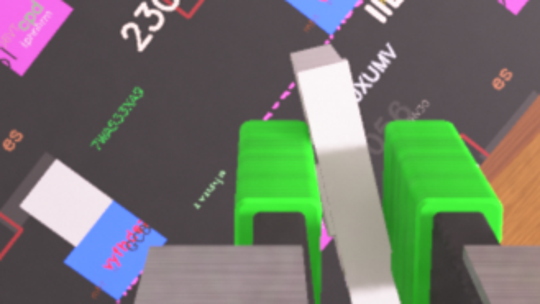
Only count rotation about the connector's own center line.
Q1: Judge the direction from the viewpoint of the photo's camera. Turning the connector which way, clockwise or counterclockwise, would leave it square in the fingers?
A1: Clockwise

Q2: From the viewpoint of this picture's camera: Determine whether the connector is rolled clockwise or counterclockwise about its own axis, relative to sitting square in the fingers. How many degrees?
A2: Counterclockwise, 13°

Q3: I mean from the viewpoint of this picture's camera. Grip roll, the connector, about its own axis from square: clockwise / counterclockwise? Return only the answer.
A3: Counterclockwise
